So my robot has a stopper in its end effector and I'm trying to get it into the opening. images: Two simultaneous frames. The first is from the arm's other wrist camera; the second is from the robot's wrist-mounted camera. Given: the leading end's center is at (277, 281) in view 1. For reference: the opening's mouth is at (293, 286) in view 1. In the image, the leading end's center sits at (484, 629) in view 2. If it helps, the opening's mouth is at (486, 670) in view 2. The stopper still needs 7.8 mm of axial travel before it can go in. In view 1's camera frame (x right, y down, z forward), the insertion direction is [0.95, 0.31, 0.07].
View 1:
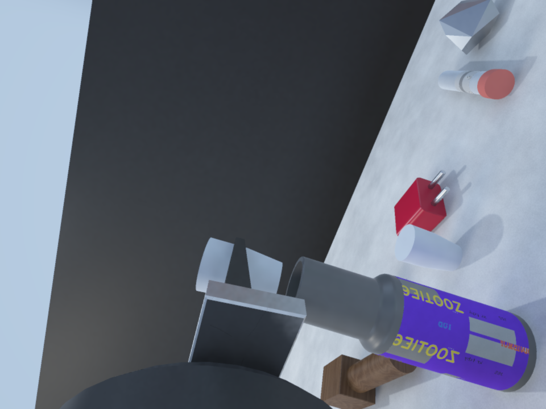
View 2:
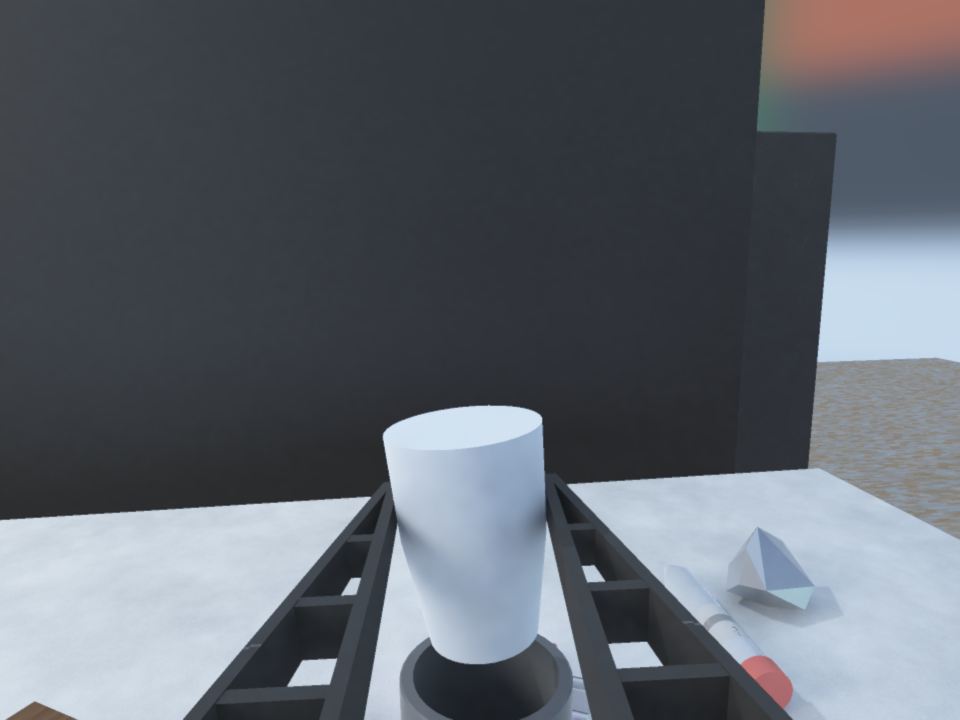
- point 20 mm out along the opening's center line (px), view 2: (485, 564)
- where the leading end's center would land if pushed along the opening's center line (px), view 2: (484, 670)
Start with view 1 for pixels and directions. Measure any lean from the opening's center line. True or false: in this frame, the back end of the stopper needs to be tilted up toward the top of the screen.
True
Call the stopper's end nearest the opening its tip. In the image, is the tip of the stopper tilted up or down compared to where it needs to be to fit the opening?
up
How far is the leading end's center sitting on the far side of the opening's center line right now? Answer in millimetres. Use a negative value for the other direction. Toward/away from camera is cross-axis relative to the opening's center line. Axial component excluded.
0
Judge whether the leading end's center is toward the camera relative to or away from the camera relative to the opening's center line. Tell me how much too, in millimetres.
0 mm
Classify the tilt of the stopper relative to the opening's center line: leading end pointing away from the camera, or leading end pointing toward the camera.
toward
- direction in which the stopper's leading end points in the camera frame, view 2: [0.10, 0.98, 0.16]
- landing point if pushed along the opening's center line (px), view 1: (293, 286)
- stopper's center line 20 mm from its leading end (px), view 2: (472, 520)
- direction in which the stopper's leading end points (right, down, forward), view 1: [0.97, 0.24, 0.01]
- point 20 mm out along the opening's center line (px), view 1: (253, 274)
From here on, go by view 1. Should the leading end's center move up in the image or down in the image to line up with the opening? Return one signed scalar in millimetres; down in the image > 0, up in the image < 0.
0
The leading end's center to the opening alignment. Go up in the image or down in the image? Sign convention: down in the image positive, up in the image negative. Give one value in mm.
0
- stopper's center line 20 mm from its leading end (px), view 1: (237, 271)
